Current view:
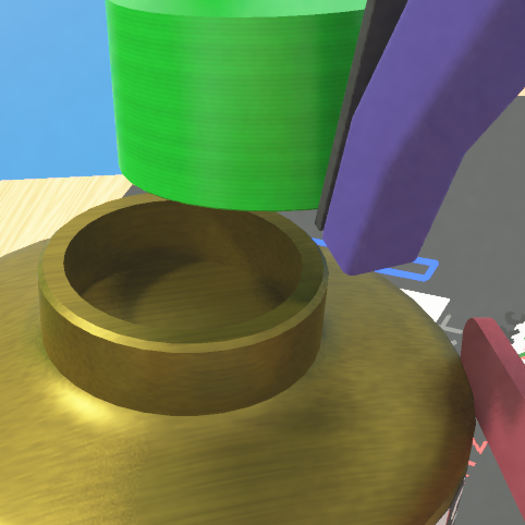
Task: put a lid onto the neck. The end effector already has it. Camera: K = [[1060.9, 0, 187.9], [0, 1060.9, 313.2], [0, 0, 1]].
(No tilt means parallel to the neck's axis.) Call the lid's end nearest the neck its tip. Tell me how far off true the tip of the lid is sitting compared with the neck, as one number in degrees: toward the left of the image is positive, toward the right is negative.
-5°

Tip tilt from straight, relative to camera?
9° toward the camera.

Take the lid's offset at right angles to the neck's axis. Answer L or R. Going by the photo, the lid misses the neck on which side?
R

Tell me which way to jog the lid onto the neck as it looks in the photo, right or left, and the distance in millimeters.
Left, 12.9 millimeters

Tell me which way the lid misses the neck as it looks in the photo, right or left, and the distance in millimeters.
Right, 12.9 millimeters

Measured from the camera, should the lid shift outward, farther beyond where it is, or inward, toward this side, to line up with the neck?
Inward
